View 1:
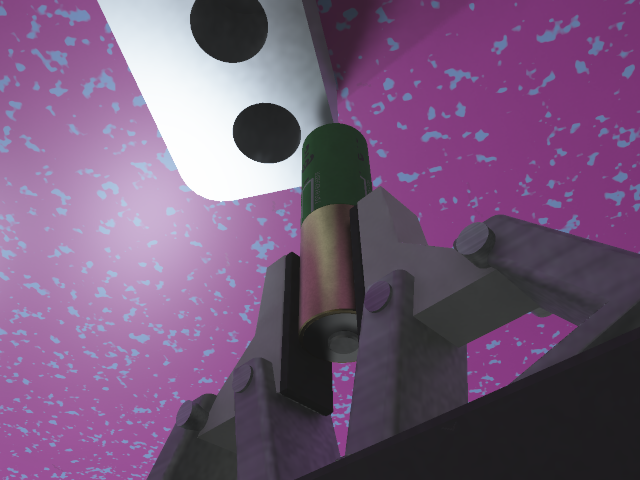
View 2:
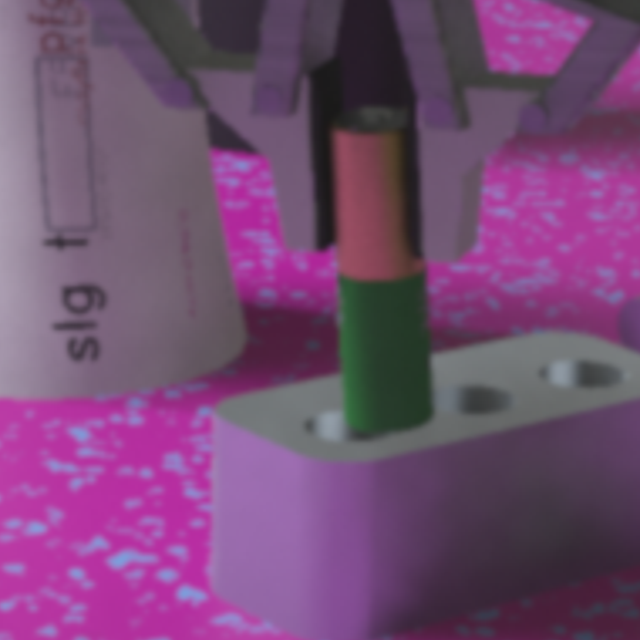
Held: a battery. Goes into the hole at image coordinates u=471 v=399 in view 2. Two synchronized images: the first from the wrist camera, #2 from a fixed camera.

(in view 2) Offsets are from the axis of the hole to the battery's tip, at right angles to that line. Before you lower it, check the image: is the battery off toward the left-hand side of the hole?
Yes
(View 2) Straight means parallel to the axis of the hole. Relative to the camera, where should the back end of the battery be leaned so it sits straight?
Away from the camera
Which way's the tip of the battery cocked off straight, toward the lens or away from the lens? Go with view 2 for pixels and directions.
Away
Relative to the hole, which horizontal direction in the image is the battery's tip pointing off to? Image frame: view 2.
Right
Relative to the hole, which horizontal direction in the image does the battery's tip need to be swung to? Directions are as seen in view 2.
Left
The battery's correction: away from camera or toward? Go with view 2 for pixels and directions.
Away from the camera.
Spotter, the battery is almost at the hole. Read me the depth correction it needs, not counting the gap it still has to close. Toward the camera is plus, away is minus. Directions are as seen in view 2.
-29.9 mm
